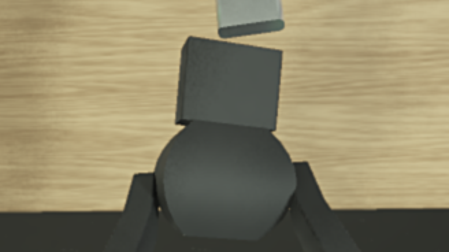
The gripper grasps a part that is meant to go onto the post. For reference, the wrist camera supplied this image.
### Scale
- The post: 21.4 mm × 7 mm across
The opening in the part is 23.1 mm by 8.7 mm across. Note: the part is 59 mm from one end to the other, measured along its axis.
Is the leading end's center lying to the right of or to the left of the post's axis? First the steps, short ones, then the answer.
Leading end at x=231, y=49, post at x=251, y=29
Gap along the axis ≈ 6.3 mm
Pushed straight on, it lands at x=229, y=31
Its miss has a component of 21.5 px left
Scale that way ≈ 3.14 px/mm
Offset = 21.5 / 3.14 = 6.8 mm
=> left
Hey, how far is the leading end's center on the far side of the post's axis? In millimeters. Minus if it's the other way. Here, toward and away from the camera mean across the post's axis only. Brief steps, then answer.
Leading end at x=231, y=49, post at x=251, y=29
Gap along the axis ≈ 6.3 mm
Pushed straight on, it lands at x=229, y=31
Its miss has a component of 0.4 px to the far side
Scale that way ≈ 1.75 px/mm
Offset = 0.4 / 1.75 = 0.2 mm
=> +0.2
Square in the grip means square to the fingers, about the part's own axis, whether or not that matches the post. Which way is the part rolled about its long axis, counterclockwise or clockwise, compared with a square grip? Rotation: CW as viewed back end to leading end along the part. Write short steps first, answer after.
Across its leading end, its midline runs from x=184, y=42 to x=276, y=56
Square in the fingers, that would run from x=183, y=45 to x=278, y=53
So it's rolled about 13° clockwise
=> clockwise
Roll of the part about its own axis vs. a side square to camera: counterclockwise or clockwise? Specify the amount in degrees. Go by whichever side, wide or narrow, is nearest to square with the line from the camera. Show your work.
Across its leading end, its midline runs from x=184, y=42 to x=276, y=56
Square to the camera, that would run from x=183, y=45 to x=278, y=53
So it's rolled about 13° clockwise
=> clockwise, 13°
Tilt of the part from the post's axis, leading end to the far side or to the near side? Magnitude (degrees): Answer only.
near side, 14°
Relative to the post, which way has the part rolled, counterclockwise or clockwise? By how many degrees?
clockwise, 21°
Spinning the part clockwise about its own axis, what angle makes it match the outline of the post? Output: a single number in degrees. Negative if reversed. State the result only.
-21
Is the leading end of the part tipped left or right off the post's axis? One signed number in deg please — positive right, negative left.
+10
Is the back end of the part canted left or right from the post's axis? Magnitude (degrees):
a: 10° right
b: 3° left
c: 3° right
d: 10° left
d
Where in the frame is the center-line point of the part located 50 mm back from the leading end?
x=217, y=206
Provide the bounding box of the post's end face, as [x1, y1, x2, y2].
[216, 18, 285, 39]
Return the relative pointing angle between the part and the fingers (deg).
47°
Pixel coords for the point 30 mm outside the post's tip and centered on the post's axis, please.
x=259, y=116
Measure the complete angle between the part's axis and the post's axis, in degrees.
17°
